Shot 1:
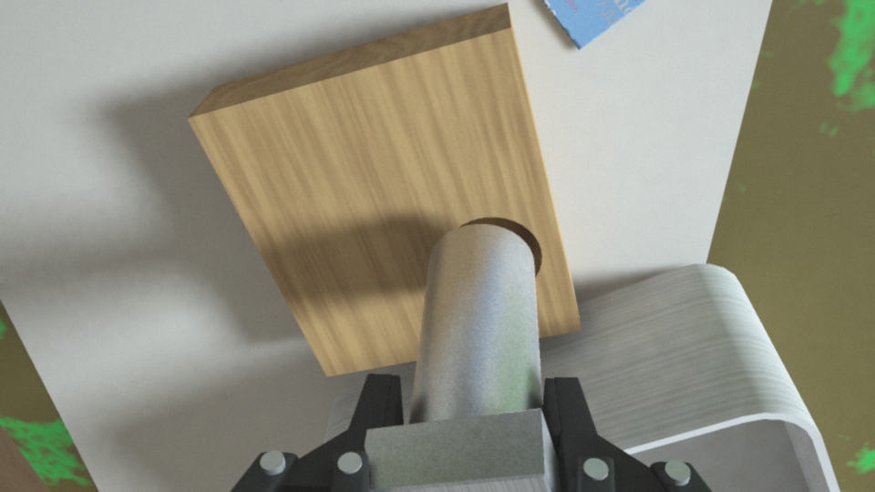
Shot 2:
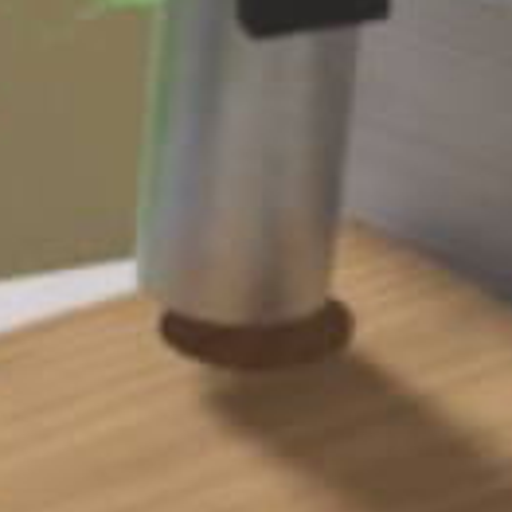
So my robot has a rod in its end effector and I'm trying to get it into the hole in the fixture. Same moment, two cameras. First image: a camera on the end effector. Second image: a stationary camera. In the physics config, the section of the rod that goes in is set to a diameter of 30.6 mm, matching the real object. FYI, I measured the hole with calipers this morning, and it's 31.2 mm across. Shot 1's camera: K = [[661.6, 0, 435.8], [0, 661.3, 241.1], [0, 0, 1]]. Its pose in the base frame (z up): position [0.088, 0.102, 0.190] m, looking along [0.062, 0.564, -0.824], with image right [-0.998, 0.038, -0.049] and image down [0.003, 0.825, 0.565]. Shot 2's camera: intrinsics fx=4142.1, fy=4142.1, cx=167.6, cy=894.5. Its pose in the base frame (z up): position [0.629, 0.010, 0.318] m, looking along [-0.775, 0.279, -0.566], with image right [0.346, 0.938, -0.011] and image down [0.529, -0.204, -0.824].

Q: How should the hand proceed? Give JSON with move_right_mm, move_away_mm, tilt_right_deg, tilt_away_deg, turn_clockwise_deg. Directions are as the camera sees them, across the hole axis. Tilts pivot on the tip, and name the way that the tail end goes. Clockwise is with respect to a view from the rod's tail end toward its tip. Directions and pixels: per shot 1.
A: {"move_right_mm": 3.0, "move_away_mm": 5.4, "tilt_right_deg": 2, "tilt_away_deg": -5, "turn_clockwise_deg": 0}
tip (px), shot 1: x=481, y=265
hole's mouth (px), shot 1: x=491, y=259
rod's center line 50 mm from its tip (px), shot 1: x=476, y=406
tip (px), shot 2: x=232, y=279
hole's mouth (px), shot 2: x=257, y=325
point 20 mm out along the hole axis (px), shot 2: x=257, y=207
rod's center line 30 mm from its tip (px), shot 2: x=250, y=99
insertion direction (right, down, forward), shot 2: [0.01, 0.82, 0.57]
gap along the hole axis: 10.2 mm
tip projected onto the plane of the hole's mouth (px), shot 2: x=232, y=339
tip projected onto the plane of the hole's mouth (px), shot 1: x=481, y=245
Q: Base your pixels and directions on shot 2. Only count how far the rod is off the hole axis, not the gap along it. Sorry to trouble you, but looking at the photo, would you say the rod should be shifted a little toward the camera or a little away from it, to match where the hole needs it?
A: away
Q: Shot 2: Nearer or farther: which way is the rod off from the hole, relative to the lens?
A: Nearer
